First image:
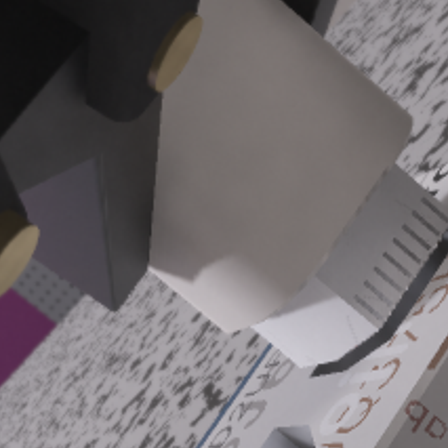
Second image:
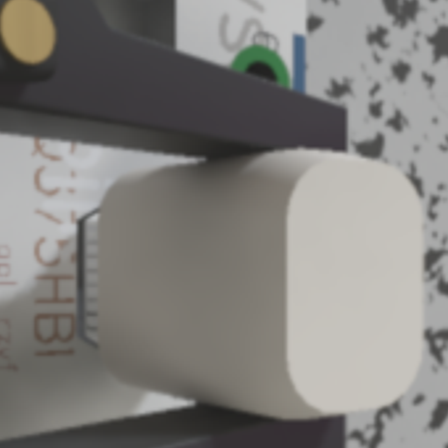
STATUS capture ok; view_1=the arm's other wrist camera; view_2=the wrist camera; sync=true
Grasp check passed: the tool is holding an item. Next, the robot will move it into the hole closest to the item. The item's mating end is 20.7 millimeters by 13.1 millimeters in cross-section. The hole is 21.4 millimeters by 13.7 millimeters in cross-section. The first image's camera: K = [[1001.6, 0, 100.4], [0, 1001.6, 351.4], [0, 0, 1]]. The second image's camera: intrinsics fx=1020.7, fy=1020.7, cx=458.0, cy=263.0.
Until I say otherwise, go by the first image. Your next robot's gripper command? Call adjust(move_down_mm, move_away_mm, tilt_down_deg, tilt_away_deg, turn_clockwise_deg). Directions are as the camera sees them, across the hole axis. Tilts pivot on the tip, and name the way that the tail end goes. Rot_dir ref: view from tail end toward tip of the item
adjust(-0.2, -0.2, 0, 0, 0)
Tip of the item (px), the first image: (384, 284)
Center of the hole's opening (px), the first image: (394, 290)
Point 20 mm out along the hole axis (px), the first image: (246, 165)
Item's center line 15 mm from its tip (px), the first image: (274, 191)
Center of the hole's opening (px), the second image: (128, 277)
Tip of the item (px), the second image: (133, 277)
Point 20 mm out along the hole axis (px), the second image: (209, 280)
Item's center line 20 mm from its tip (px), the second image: (216, 280)
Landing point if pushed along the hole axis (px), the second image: (129, 277)
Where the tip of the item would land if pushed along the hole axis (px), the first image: (392, 291)
